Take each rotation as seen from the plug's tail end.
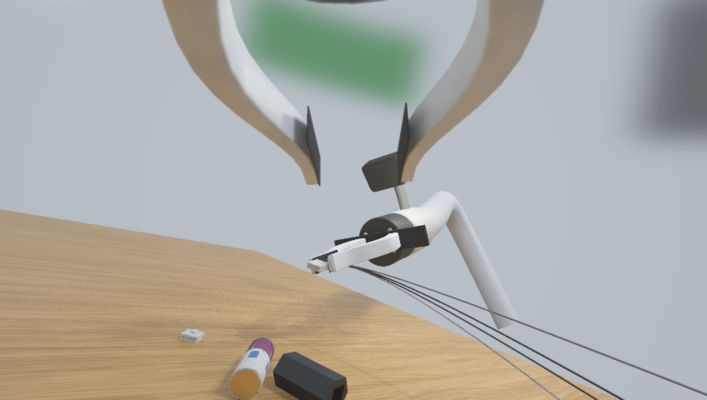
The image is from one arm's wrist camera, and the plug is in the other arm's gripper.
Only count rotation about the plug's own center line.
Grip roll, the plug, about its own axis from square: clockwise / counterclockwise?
Counterclockwise
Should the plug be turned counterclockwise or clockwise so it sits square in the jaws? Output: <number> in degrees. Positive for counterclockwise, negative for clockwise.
-22.0
